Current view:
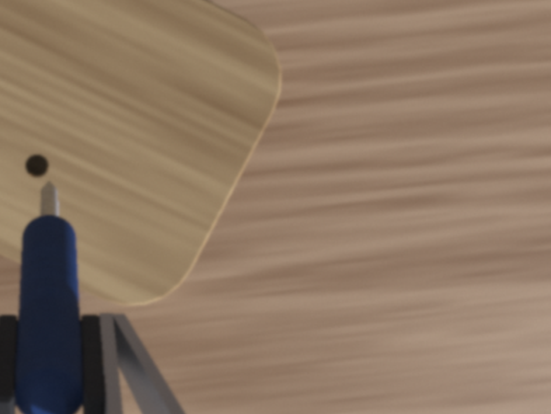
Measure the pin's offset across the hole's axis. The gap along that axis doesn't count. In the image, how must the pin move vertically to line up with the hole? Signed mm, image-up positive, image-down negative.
+1.1 mm
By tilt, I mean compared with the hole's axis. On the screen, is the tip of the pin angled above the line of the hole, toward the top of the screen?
Yes
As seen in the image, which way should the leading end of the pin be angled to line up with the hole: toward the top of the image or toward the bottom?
bottom
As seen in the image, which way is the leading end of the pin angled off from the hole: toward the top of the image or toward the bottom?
top
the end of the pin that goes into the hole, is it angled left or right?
right
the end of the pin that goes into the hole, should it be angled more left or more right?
left
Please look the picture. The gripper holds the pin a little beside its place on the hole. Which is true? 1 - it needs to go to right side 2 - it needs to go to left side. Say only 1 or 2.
2
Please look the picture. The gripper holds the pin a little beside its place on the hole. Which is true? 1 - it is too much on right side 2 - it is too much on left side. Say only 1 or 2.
1
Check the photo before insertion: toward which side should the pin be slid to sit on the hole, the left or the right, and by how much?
The left, 1.7 mm
